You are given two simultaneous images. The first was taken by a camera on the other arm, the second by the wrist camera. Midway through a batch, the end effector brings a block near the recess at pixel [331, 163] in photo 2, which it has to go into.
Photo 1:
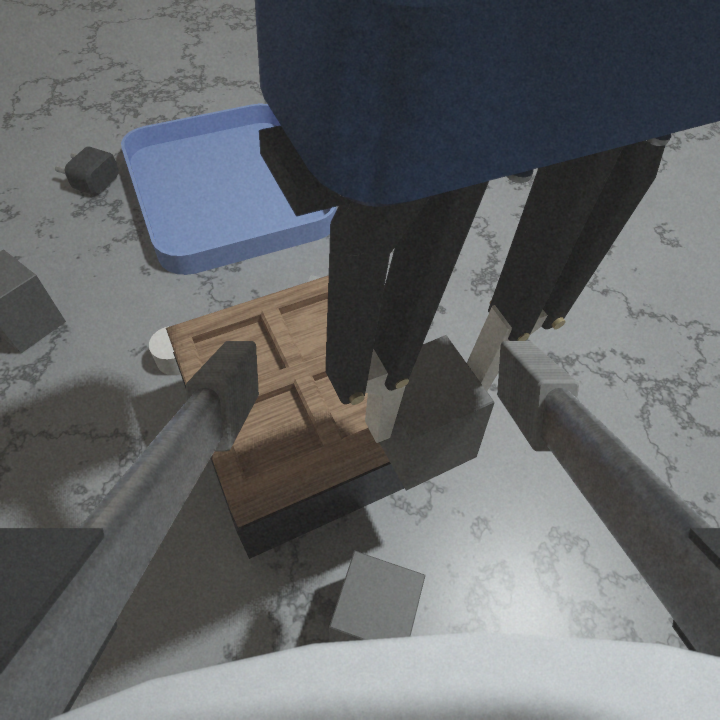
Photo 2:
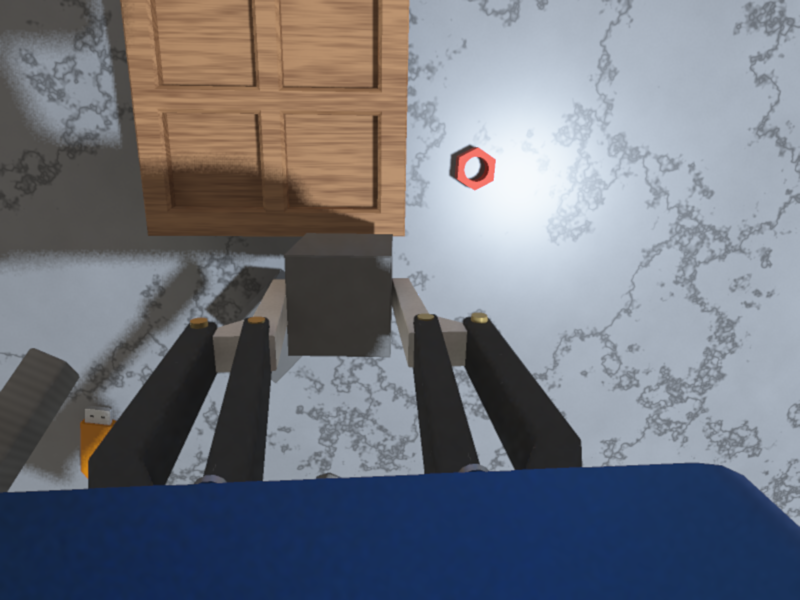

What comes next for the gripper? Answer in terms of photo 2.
Swing the block's tail end 3.1° right and 2.2° down in the image, pivoting on its leading end. Move the block 7.0 mm left and 42.9 mm up in the image. Then push it straight in.
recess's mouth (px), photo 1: (362, 390)
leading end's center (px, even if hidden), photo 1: (422, 441)
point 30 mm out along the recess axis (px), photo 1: (365, 356)
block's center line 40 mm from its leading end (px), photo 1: (428, 393)
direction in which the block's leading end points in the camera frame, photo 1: [0.02, 0.57, 0.82]
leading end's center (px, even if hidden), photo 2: (350, 275)
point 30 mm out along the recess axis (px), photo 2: (327, 169)
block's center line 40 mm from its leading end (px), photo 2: (340, 301)
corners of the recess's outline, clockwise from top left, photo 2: (283, 114), (378, 115), (377, 209), (287, 209)
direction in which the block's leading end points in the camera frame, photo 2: [0.01, -0.26, 0.96]
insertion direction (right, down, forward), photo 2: [-0.05, -0.30, 0.95]
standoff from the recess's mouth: 17.2 mm
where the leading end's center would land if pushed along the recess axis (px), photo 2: (351, 265)
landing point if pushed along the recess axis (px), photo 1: (417, 457)
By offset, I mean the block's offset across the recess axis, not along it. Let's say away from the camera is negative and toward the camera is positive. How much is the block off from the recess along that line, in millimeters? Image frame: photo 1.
+30.5 mm
